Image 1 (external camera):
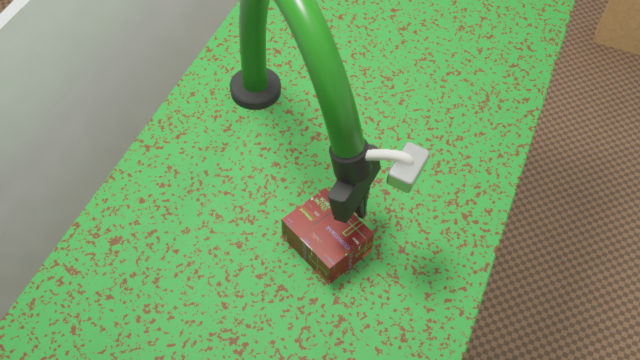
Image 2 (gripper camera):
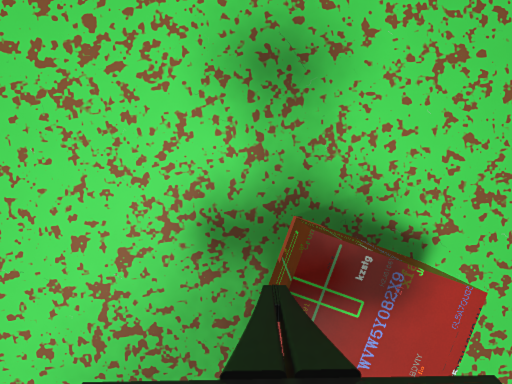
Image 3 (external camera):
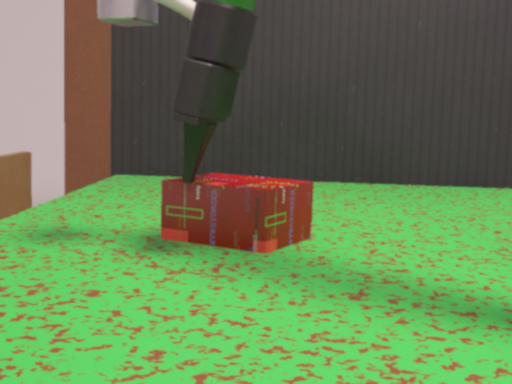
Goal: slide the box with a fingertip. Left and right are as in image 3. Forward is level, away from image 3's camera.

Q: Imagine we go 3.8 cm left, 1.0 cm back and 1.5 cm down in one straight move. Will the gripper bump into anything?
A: No
